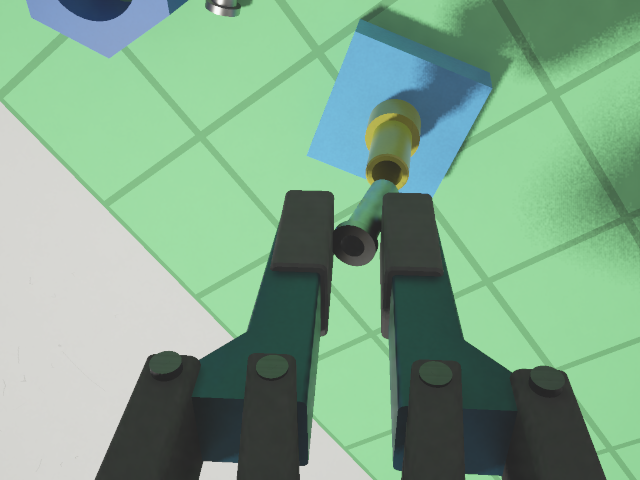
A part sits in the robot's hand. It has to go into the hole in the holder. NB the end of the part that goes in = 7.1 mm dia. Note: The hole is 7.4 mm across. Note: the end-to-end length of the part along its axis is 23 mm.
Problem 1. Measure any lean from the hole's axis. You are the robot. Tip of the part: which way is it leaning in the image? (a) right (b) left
a
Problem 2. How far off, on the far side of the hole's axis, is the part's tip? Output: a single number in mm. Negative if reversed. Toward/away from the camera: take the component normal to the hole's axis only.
-0.1
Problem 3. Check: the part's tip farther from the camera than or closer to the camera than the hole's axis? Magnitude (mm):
closer, 0.1 mm
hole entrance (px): x=387, y=174
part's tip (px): x=384, y=193
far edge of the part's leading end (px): x=382, y=206
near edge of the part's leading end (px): x=386, y=179
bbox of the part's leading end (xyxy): [369, 179, 399, 207]
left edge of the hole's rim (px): x=371, y=172
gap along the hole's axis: 9.7 mm
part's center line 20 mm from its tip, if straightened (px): x=376, y=241
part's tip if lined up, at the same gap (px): x=384, y=194
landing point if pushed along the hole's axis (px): x=387, y=173
